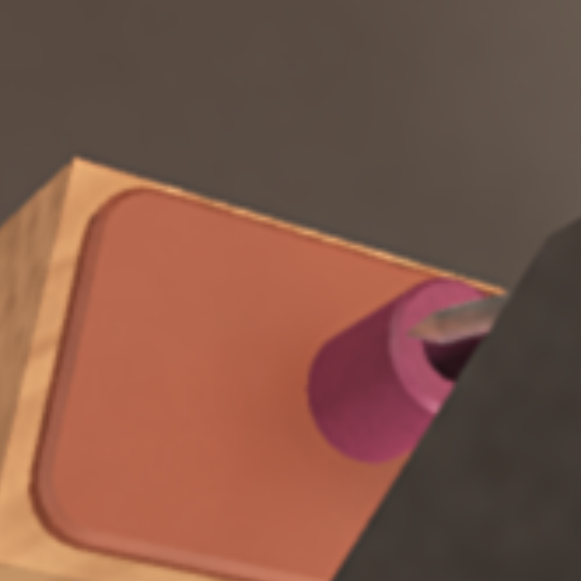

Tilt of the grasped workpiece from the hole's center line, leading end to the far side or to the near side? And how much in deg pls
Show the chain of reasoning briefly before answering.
If it were straight, the grasped workpiece would be seen about 34° from end-on
It's seen about 44° from end-on
Its tail end leans 44 - 34 = 10° to the far side, so its leading end points to the near side
So: near side, 10°
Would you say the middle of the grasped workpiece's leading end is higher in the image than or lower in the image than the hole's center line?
higher
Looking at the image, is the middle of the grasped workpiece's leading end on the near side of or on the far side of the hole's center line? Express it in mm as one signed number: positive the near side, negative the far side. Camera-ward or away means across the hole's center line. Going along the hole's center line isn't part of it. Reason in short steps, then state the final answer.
Leading end at (406, 334), hole at (456, 345)
Gap along the axis ≈ 0.2 mm
Pushed straight in, it lands at (405, 335)
Its miss has a component of 40.9 px to the near side
Scale that way ≈ 15.12 px/mm
Offset = 40.9 / 15.12 = 2.7 mm
So: 2.7
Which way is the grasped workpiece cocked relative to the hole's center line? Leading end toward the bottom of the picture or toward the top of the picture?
up
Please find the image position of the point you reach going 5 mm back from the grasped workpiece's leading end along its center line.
(470, 318)
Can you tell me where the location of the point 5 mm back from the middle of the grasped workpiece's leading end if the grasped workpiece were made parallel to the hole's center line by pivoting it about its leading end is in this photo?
(453, 307)
